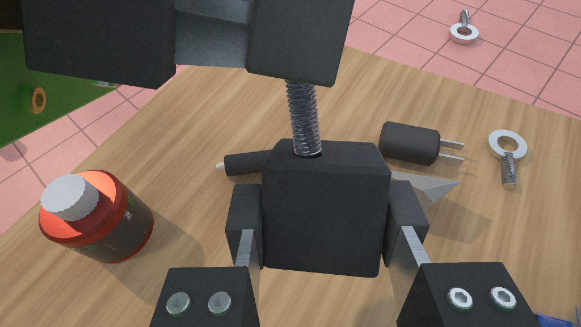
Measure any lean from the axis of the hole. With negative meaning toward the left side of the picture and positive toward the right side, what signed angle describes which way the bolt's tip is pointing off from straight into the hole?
+8°
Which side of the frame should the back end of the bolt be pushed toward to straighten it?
Right
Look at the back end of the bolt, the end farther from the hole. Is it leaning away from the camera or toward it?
Toward it
